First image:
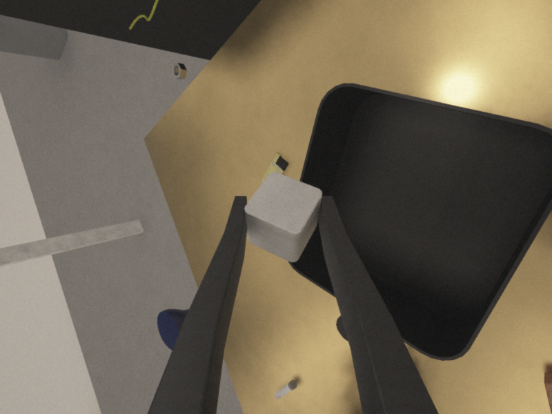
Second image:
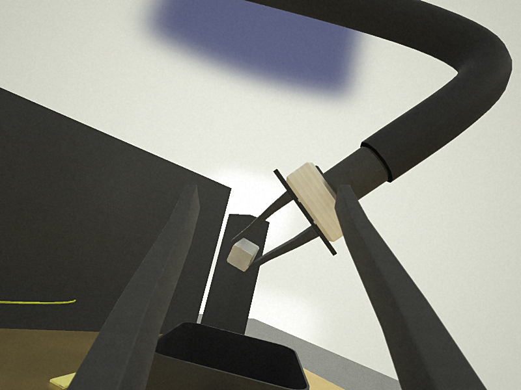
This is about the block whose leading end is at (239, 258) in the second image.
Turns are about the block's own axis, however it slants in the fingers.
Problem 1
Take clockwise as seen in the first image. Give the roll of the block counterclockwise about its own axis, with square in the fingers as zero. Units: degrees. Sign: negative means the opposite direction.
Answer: -28

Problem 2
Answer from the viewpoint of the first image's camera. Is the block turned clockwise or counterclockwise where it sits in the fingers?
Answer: Clockwise

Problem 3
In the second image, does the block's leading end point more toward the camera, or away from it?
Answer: Toward

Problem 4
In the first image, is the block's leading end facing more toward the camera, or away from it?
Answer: Away
